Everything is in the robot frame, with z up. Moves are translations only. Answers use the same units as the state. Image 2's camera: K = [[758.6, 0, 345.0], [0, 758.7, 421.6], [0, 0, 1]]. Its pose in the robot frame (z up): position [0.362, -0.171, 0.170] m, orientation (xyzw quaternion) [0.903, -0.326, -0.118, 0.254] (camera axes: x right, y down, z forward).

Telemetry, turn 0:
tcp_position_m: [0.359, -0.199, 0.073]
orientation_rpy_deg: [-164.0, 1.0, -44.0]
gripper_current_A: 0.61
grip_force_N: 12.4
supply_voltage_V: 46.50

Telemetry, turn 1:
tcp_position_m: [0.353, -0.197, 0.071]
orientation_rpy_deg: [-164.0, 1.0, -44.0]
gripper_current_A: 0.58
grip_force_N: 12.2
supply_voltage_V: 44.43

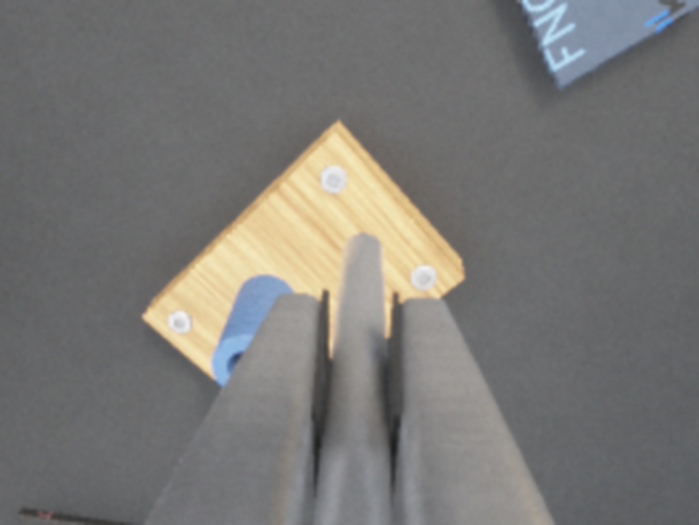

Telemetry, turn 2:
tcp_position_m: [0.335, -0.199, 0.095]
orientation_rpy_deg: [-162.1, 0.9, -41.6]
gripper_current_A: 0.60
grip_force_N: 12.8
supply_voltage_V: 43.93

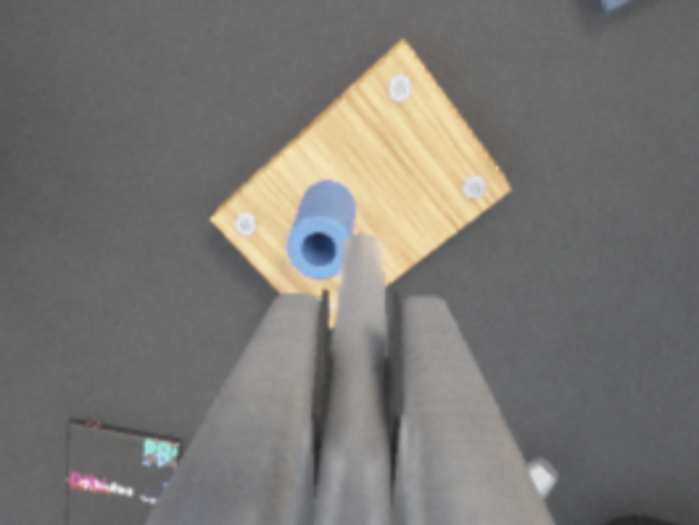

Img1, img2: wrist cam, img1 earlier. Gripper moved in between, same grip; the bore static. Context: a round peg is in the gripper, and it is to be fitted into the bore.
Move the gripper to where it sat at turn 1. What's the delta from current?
[0.018, 0.002, -0.024]
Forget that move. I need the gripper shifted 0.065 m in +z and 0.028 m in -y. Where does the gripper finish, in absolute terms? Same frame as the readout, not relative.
[0.335, -0.227, 0.160]
